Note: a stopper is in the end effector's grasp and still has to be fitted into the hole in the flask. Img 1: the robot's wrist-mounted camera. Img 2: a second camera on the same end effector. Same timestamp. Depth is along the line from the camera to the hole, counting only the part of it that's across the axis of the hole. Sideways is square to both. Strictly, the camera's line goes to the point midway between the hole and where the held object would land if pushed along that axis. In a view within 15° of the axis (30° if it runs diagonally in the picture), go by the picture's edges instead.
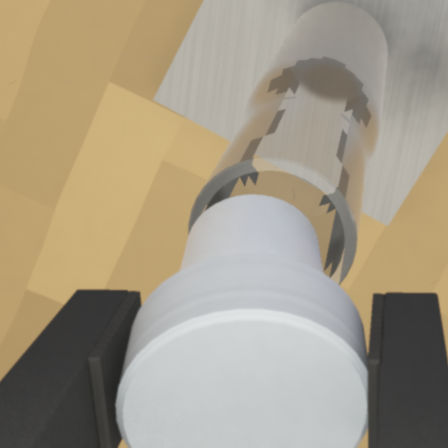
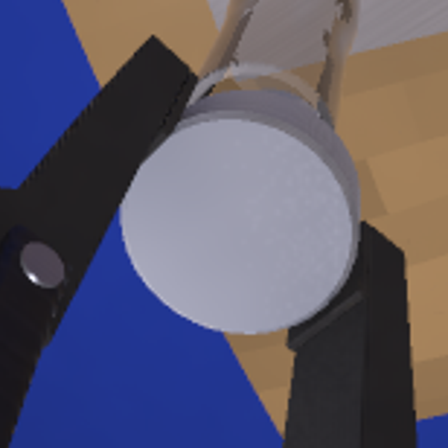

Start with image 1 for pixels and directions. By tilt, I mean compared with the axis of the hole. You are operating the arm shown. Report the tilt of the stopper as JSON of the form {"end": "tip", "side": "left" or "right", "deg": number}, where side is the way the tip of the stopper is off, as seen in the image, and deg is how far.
{"end": "tip", "side": "left", "deg": 10}

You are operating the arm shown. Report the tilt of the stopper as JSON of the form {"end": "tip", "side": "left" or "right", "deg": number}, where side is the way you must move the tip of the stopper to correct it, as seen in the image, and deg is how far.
{"end": "tip", "side": "right", "deg": 10}

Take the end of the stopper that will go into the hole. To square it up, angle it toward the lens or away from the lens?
Away from the lens

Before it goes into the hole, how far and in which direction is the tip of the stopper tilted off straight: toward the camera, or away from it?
6° toward the camera

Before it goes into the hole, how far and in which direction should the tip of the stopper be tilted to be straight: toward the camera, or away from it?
6° away from the camera

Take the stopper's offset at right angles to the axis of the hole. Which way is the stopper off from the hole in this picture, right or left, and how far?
Left, 2 mm

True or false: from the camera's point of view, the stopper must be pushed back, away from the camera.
False

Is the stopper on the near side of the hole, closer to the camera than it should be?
No
